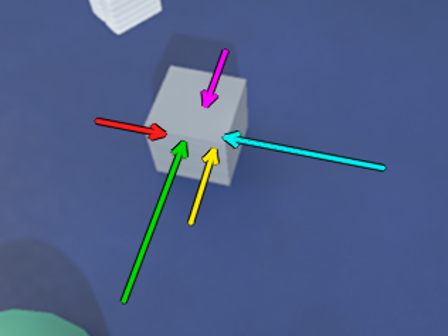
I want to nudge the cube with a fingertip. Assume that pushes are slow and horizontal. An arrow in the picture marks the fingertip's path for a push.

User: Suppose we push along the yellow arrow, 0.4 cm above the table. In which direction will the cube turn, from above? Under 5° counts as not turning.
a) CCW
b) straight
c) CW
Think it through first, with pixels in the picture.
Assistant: The push goes from [190, 222] to [213, 150].
In the picture, it goes mostly up.
The center of mass is at [200, 126]. Projected to the push's height, it's at [202, 141].
The push's line passes right of the center of mass.
Pushing up, right of the center of mass, turns it counterclockwise.
Answer: a
